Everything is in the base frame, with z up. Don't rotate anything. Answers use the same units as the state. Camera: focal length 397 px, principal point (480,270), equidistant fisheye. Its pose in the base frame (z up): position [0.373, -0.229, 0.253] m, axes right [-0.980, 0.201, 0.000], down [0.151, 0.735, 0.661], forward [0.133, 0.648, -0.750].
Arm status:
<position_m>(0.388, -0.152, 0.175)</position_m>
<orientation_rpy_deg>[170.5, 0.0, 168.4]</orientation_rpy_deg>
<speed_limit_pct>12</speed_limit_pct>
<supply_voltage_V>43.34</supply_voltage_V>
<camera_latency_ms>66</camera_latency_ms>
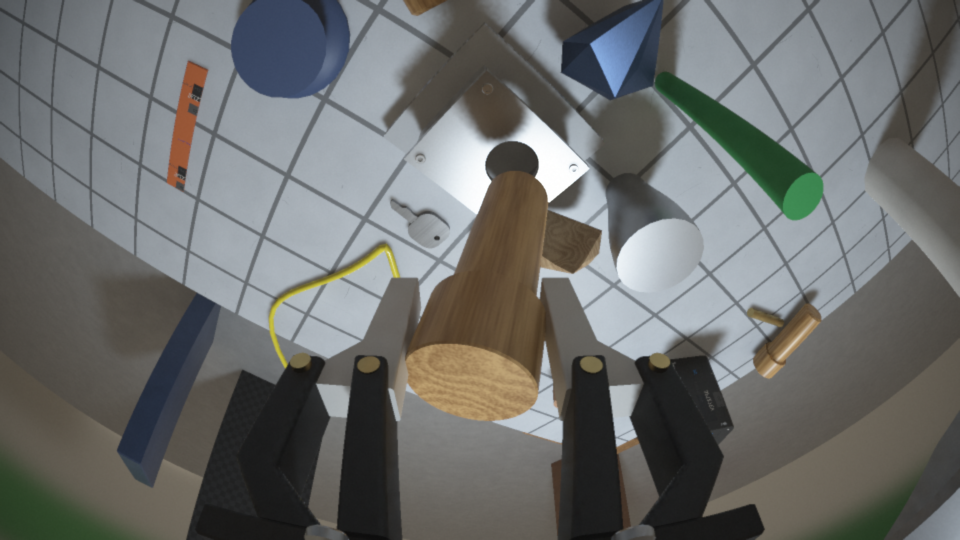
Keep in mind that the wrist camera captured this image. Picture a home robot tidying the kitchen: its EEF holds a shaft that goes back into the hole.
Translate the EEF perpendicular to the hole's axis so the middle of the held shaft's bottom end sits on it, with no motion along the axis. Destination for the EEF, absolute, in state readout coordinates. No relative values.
(0.388, -0.151, 0.175)

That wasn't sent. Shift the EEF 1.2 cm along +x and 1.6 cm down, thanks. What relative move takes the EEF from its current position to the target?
(0.012, 0.000, -0.016)
